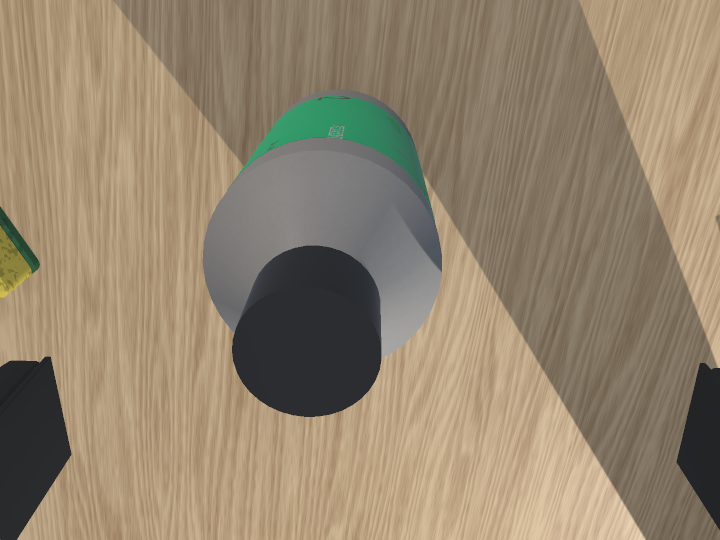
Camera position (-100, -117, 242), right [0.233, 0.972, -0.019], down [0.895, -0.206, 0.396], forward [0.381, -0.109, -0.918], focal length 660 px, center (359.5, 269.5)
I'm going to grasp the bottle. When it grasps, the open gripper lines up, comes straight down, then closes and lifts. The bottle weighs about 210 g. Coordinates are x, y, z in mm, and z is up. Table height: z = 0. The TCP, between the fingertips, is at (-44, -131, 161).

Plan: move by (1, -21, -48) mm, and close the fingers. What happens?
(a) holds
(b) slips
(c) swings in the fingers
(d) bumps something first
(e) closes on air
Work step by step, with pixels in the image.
Open fingertips: (73, 300) and (493, 303)
Their height above the table: 113 mm
Way in: clear.
The fingers overlap it by 23 mm from their tips.
Width at the pads: 29 mm
Once gripped, the pads press on it about 20° from head-on.
Weight: about 210 g
Center of mass: (331, 217), 0 mm horizontally from the middle of where it's gripped
The pads can hold that.
Answer: a

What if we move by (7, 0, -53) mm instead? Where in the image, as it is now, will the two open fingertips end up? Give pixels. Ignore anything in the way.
(175, 294) and (585, 297)

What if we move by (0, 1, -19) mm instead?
(112, 341) and (642, 346)
